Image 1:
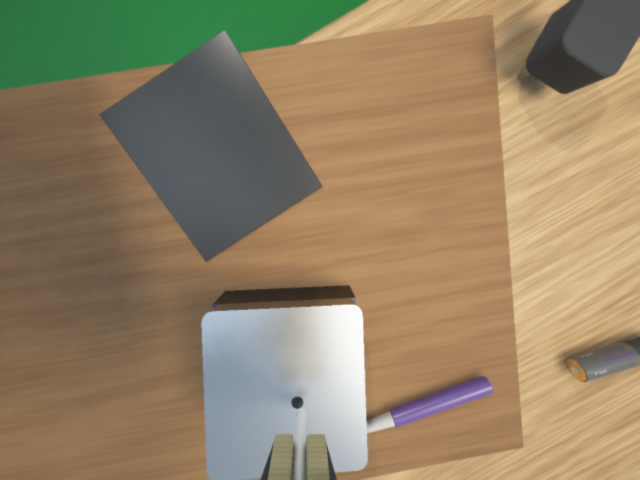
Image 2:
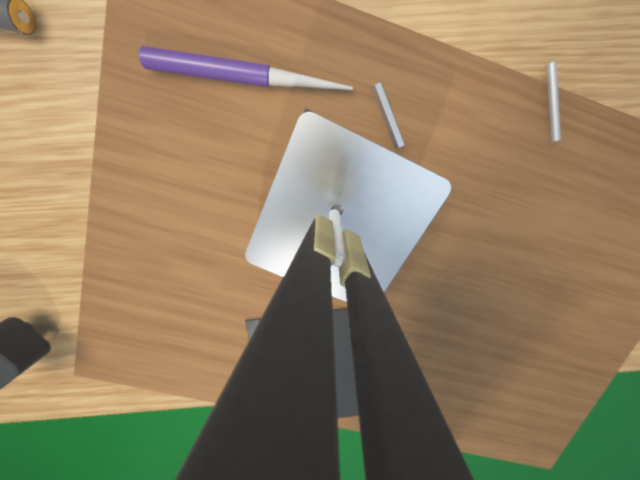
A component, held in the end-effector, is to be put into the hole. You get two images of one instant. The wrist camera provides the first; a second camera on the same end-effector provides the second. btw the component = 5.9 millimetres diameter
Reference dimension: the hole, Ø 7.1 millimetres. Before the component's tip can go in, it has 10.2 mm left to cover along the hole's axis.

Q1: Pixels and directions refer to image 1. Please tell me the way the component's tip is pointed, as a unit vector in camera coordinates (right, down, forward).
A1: [-0.05, 0.01, 1.00]
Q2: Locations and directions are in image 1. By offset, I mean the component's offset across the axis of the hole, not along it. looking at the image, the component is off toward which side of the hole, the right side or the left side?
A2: the right side
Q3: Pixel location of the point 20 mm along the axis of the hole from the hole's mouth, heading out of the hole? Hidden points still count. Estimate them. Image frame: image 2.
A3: (338, 222)
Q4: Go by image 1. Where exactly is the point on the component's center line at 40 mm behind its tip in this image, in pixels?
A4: (299, 473)
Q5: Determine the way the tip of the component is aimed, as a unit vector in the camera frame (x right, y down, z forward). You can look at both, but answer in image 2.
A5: [0.02, -0.41, 0.91]
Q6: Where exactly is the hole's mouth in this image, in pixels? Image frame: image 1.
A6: (297, 402)
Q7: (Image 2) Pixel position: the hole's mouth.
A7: (337, 210)
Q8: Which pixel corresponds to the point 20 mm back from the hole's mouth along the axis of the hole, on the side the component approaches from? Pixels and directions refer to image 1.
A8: (296, 424)
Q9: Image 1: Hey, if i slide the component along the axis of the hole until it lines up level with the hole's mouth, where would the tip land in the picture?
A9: (301, 402)
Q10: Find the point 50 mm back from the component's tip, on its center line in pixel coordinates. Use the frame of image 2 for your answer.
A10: (337, 256)
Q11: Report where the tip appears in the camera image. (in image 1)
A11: (301, 413)
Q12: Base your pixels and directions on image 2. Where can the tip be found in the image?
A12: (334, 214)
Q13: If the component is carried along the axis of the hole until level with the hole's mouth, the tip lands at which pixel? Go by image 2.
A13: (333, 208)
